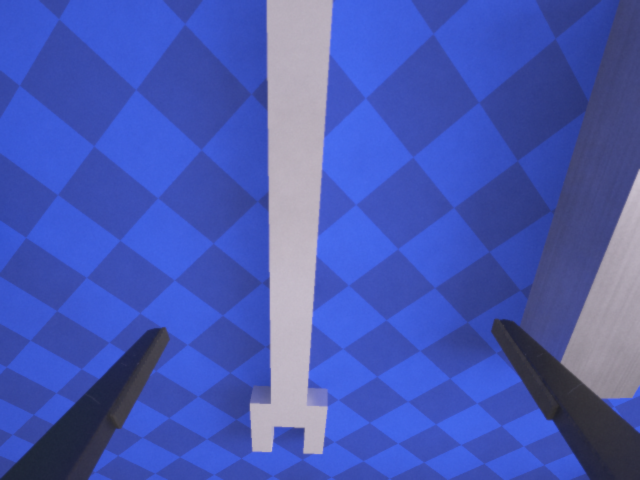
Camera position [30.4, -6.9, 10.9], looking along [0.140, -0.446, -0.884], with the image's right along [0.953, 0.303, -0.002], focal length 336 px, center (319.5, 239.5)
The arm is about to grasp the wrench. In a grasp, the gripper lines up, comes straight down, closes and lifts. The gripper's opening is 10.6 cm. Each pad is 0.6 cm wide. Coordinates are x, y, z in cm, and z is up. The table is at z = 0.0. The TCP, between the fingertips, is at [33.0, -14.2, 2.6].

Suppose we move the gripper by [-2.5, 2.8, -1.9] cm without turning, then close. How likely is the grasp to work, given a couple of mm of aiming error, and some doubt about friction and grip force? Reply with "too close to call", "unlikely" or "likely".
too close to call

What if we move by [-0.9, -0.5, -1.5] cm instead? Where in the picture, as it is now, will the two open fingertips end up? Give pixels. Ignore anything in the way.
[158, 307] and [444, 300]
